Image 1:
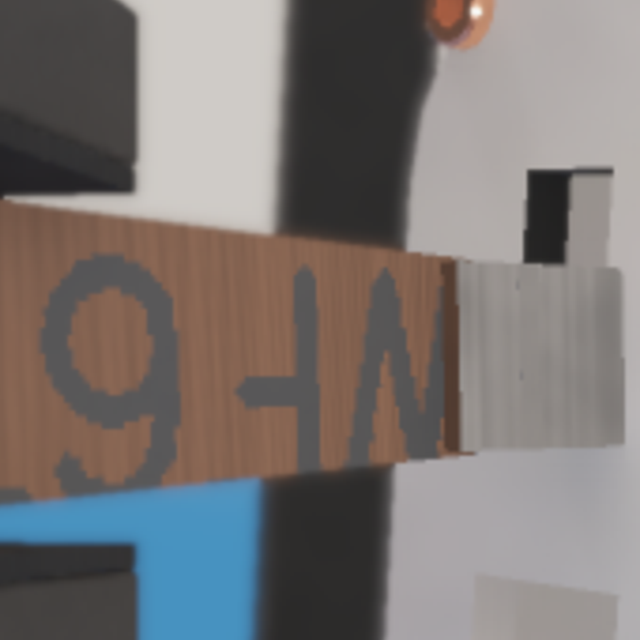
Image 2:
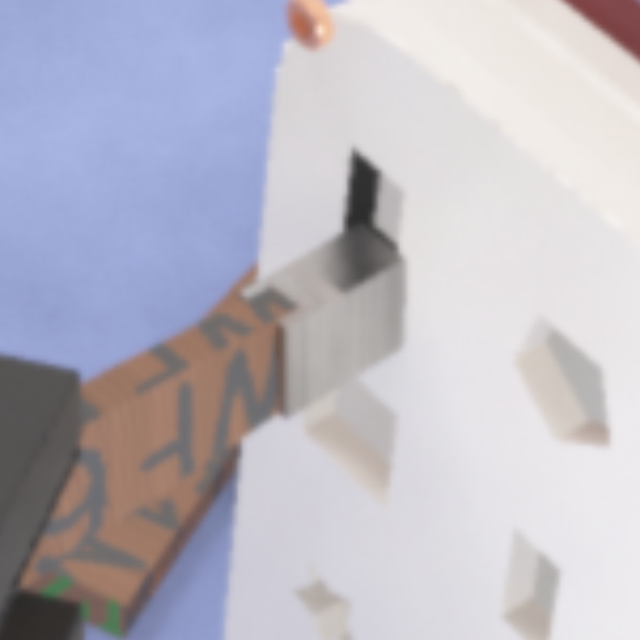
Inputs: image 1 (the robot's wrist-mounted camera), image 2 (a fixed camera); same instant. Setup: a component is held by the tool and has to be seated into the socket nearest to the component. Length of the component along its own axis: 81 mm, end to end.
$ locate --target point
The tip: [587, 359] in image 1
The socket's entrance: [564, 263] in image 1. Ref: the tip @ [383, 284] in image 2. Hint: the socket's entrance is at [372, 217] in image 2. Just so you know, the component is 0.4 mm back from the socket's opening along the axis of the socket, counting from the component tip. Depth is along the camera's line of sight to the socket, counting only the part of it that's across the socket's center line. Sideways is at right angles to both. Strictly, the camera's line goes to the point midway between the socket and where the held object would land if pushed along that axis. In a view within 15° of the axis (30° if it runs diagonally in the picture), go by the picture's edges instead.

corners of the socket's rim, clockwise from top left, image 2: [351, 145], [404, 191], [393, 288], [341, 241]
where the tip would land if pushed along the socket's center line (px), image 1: [591, 359]
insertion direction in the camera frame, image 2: [0.77, -0.31, 0.55]
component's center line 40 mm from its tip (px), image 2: [77, 467]
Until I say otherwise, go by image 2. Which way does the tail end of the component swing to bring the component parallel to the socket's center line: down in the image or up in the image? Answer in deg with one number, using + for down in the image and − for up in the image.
-2
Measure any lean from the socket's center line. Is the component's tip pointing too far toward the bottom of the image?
No
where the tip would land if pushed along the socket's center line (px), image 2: [387, 282]
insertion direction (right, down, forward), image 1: [0.73, -0.01, 0.68]
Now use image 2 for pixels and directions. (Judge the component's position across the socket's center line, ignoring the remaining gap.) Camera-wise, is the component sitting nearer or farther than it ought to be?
farther
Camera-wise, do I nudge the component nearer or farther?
nearer
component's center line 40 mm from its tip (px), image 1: [131, 355]
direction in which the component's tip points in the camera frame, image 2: [0.76, -0.35, 0.55]
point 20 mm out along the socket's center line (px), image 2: [219, 296]
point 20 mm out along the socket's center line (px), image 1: [352, 243]
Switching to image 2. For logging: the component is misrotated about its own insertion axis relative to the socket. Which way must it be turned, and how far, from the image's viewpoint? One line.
clockwise 4 degrees
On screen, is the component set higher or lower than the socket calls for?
lower
